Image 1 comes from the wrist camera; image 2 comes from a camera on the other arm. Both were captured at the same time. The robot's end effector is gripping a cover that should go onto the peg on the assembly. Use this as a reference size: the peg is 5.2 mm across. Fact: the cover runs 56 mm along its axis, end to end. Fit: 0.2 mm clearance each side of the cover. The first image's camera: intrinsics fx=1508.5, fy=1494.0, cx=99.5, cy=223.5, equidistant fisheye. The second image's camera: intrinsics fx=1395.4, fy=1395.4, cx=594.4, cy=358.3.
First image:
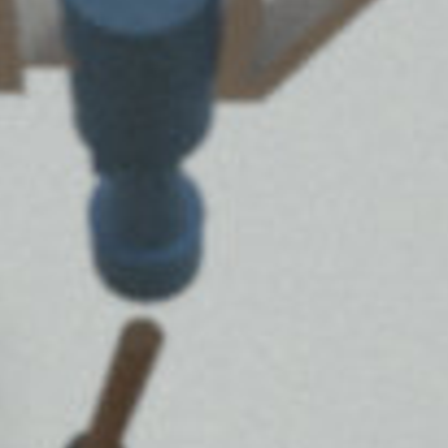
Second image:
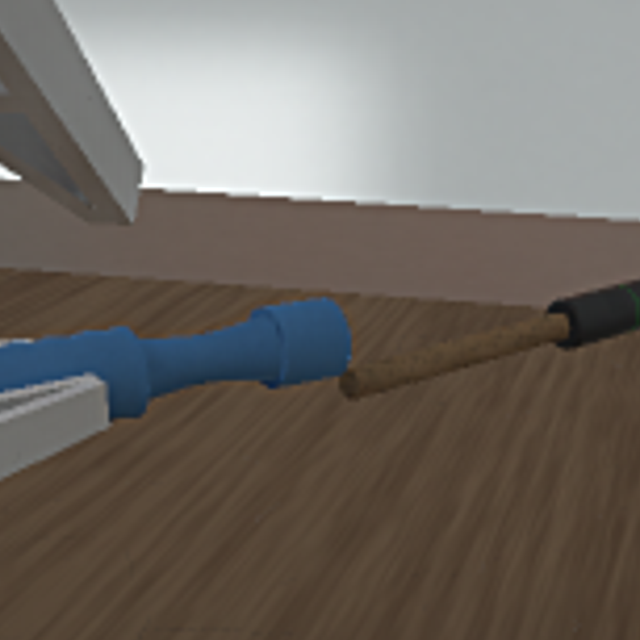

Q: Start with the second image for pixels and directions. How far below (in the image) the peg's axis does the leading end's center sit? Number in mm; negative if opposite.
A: -8.1
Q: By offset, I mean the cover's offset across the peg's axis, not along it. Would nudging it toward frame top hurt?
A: Yes
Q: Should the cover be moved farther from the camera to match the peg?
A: Yes
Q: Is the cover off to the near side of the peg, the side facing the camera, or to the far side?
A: near
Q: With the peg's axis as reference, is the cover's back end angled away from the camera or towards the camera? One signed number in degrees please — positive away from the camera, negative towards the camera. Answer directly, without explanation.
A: 7
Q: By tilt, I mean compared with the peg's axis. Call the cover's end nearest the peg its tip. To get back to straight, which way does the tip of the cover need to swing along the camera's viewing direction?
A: Away from the camera
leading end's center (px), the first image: [147, 254]
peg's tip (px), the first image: [143, 334]
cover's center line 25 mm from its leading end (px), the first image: [144, 150]
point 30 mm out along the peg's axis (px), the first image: [184, 225]
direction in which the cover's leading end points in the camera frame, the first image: [0.04, 0.43, 0.90]
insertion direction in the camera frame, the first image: [-0.10, 0.41, 0.90]
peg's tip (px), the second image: [345, 385]
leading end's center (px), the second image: [331, 337]
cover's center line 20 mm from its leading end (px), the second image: [214, 357]
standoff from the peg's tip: 2.8 mm
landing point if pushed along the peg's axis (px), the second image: [344, 333]
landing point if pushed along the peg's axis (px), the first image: [144, 264]
